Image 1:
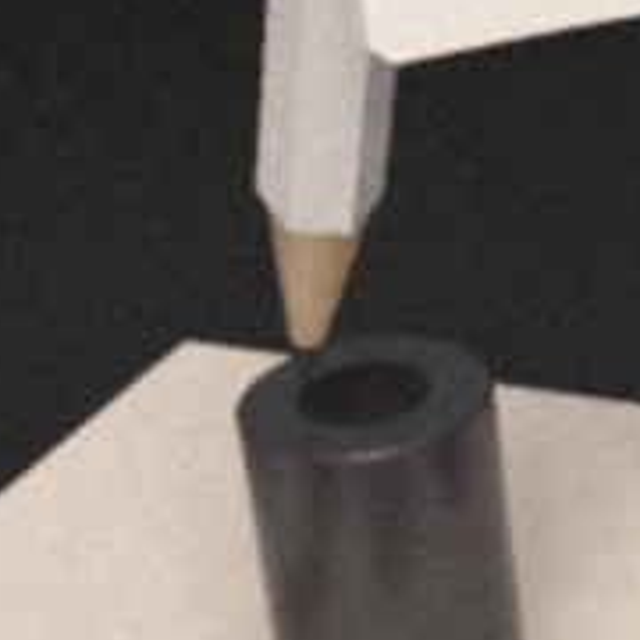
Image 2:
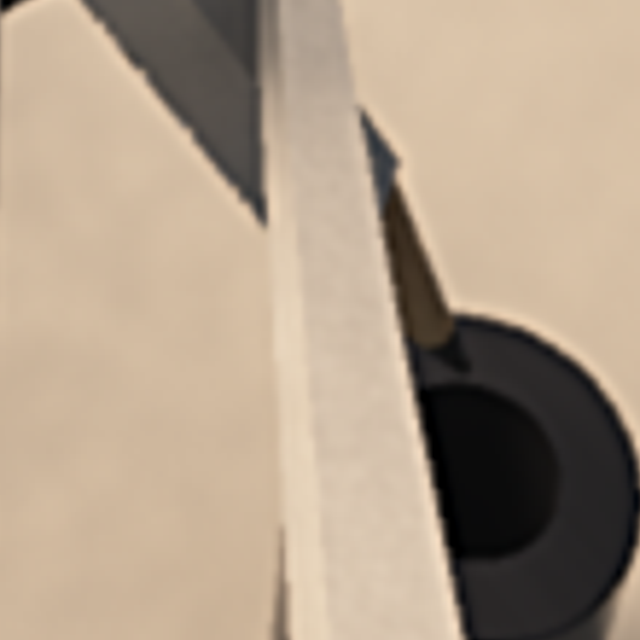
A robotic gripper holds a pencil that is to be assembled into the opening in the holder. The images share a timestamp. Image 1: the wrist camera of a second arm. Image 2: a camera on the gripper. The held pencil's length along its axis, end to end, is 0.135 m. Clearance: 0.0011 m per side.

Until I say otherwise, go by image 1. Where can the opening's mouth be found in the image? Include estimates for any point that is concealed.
x=363, y=393
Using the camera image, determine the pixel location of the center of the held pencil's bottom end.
x=304, y=377
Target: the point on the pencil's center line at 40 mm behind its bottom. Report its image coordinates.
x=331, y=52
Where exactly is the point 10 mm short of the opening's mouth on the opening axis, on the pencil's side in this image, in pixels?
x=348, y=291
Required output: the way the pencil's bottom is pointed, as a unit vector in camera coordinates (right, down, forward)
[-0.05, 0.68, 0.73]
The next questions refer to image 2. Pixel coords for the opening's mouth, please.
x=467, y=469
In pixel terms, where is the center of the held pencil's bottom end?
x=464, y=368
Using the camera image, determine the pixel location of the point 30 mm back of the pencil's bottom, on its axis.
x=284, y=134
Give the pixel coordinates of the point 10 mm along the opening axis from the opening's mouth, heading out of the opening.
x=483, y=394
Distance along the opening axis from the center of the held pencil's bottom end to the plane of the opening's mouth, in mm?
3.4 mm
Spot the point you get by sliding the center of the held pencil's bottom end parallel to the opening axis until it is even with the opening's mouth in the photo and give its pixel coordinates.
x=459, y=393
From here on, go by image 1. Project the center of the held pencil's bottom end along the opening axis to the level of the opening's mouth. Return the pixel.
x=309, y=411
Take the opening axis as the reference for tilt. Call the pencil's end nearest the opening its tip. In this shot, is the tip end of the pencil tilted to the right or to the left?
It's tilted to the left.
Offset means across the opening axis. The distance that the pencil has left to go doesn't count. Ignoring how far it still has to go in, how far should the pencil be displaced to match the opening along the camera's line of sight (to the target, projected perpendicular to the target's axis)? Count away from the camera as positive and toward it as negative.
+1.9 mm
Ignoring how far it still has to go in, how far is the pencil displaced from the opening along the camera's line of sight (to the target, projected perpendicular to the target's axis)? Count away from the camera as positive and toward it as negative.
-1.9 mm
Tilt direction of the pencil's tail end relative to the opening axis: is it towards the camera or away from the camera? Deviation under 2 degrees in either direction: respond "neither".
towards
